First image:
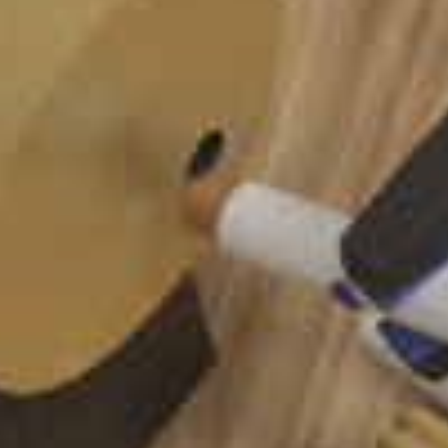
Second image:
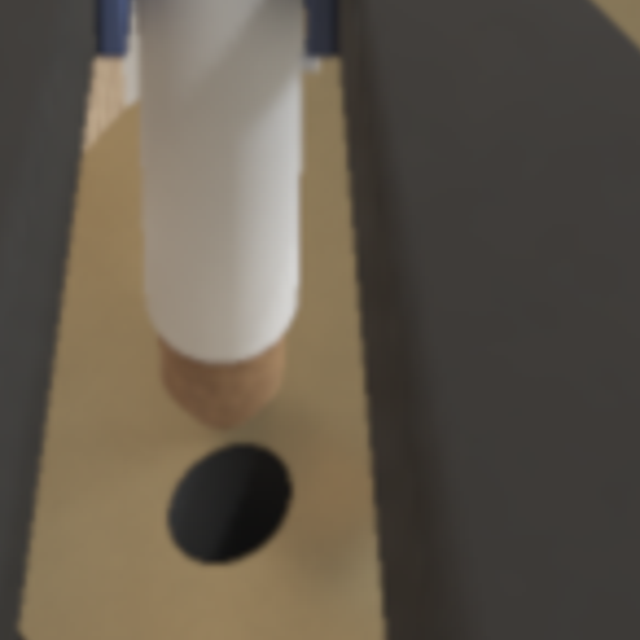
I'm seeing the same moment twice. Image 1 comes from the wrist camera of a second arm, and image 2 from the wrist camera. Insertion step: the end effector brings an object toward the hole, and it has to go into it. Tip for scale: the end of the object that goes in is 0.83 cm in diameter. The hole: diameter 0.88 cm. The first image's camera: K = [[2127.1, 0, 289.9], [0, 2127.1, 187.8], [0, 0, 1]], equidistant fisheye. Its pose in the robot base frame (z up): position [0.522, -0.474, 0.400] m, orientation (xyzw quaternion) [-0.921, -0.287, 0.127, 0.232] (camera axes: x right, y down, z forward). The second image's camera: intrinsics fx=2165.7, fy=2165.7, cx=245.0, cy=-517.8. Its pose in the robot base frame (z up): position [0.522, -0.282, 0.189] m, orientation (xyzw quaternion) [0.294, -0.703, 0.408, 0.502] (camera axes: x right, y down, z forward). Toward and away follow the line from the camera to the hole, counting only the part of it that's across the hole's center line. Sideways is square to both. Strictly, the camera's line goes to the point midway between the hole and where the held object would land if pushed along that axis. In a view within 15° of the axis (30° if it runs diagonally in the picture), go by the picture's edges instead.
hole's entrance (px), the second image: (229, 502)
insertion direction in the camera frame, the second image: [0.32, 0.82, 0.47]
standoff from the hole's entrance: 2.2 mm

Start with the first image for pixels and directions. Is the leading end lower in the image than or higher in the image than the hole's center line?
lower
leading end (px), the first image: (189, 197)

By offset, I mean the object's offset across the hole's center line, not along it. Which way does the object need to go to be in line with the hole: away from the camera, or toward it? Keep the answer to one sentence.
It needs to go away from the camera.

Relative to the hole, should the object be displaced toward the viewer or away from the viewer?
Away from the viewer
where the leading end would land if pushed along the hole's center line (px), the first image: (177, 189)
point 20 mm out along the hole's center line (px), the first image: (320, 224)
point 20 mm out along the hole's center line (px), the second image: (123, 305)
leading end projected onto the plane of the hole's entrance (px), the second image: (232, 416)

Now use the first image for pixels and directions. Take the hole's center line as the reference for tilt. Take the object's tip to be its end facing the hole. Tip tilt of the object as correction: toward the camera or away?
As correction, the tip should be tilted 17° toward the camera.

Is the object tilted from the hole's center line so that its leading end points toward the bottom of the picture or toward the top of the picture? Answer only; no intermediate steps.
down

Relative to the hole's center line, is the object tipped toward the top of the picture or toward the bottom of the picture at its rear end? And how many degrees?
up, 8 deg
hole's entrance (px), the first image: (205, 156)
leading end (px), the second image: (222, 396)
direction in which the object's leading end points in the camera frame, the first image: [-0.74, -0.27, 0.62]
